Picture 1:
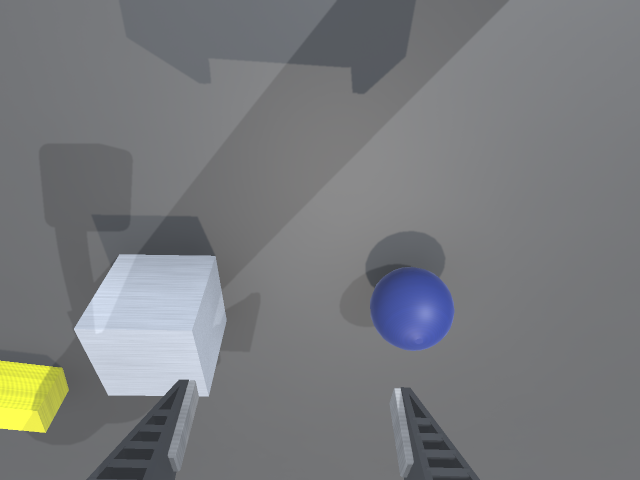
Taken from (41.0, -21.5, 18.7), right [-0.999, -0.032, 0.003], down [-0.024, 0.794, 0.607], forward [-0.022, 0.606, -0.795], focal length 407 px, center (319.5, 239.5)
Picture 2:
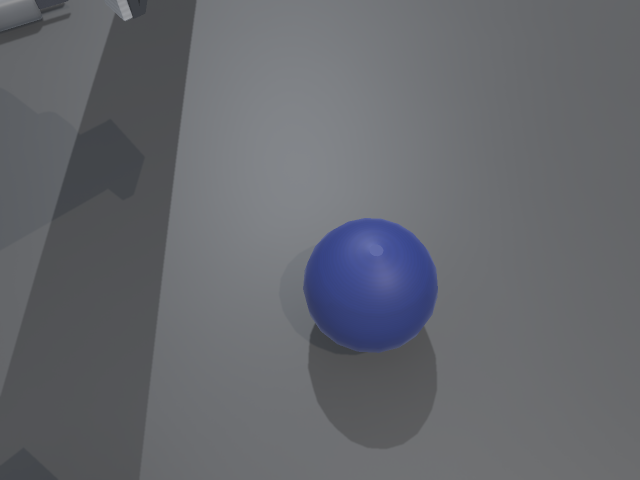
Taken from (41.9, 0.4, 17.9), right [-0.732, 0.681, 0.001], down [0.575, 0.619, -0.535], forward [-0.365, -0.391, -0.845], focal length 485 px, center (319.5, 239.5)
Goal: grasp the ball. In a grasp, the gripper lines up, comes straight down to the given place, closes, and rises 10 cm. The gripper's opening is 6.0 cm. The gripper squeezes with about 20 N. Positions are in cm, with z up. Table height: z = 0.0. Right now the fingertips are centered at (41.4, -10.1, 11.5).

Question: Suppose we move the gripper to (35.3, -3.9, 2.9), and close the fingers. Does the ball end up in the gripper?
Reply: Yes.

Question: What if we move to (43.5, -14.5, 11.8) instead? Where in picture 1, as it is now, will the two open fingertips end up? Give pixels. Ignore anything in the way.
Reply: (73, 289) and (329, 300)

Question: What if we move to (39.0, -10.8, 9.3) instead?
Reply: (279, 317) and (452, 324)

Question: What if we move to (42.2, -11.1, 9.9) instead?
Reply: (179, 324) and (363, 332)

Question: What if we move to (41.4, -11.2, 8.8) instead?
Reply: (211, 297) and (384, 304)

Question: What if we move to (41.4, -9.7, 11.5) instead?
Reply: (199, 394) and (389, 401)

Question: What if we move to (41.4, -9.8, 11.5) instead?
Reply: (199, 394) and (390, 400)
